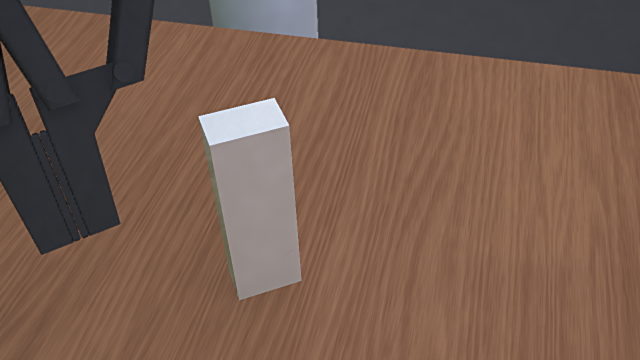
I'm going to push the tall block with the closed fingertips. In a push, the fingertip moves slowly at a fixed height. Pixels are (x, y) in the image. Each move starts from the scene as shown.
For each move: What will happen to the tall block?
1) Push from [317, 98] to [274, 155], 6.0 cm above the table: It starts to tip over.
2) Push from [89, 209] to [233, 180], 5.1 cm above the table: It starts to tip over.
